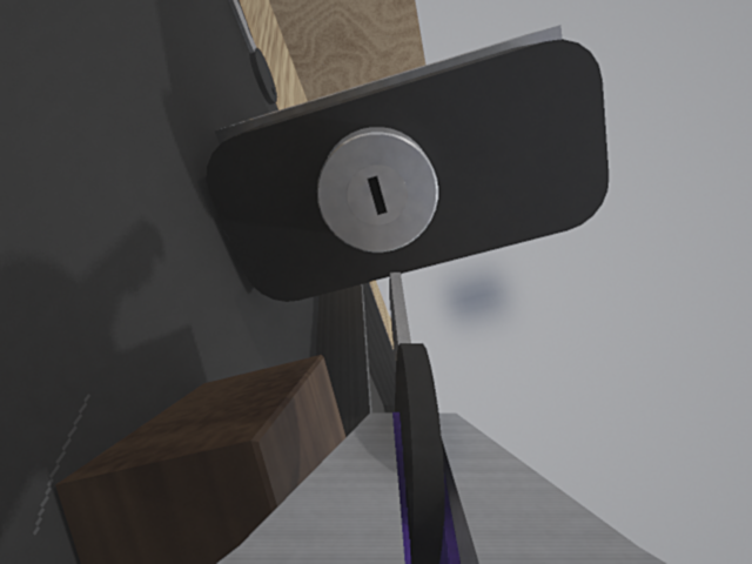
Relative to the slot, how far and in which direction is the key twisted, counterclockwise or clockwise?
It's twisted 16° clockwise.
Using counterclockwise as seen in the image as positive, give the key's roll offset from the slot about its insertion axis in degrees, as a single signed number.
-16
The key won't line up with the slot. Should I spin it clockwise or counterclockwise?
Spin it 16° counterclockwise.
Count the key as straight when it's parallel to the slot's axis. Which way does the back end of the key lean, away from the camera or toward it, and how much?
Away from the camera, 7 degrees.
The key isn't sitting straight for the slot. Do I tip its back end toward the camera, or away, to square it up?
Toward
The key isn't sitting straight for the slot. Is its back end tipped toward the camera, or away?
Away
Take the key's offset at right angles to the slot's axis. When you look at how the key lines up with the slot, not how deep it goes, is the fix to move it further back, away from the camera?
No
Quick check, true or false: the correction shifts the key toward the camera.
True
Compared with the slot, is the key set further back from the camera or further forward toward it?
Further back
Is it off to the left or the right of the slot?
right
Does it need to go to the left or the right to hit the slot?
left
